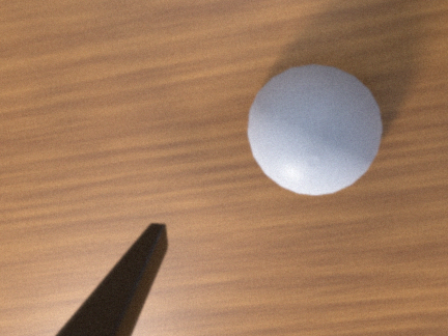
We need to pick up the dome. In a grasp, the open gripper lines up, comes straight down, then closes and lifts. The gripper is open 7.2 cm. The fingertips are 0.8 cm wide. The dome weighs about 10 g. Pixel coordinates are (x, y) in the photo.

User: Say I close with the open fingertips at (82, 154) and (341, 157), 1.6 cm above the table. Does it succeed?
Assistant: No.
